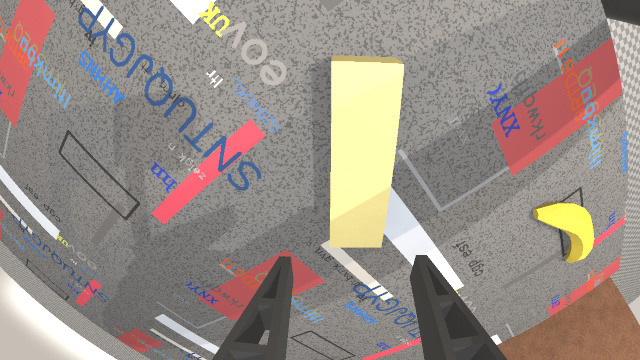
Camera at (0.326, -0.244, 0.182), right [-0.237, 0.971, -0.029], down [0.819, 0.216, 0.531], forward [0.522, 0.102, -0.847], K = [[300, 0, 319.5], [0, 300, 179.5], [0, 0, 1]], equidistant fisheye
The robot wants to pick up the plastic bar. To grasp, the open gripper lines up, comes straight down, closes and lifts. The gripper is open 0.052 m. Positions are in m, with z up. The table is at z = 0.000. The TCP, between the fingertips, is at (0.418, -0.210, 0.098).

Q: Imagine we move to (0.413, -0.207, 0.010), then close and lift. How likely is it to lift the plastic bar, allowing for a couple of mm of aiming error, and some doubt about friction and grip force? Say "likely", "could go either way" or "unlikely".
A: could go either way
